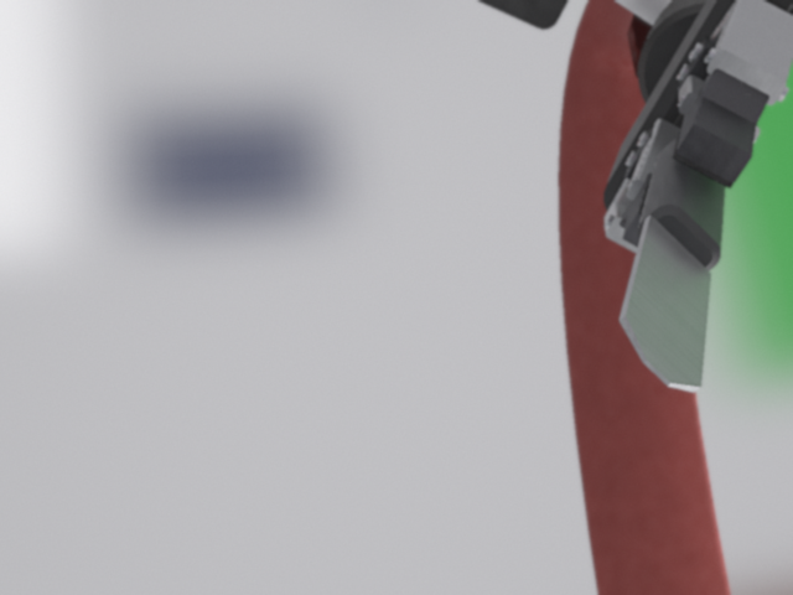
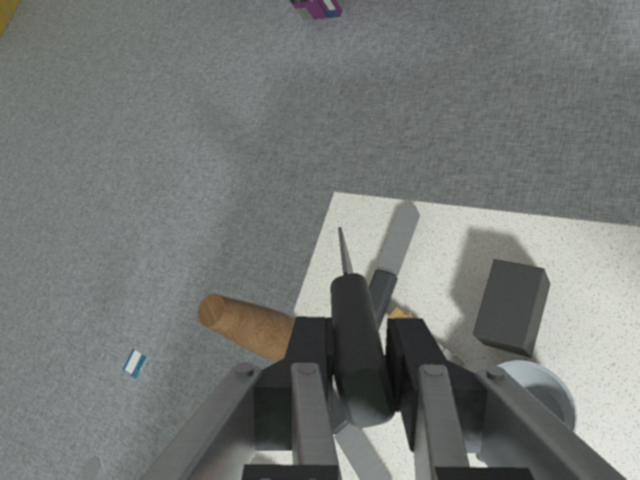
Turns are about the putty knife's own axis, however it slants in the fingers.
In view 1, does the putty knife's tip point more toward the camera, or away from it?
toward
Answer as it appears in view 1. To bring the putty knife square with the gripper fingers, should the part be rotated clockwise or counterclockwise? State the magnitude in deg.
16 deg counterclockwise
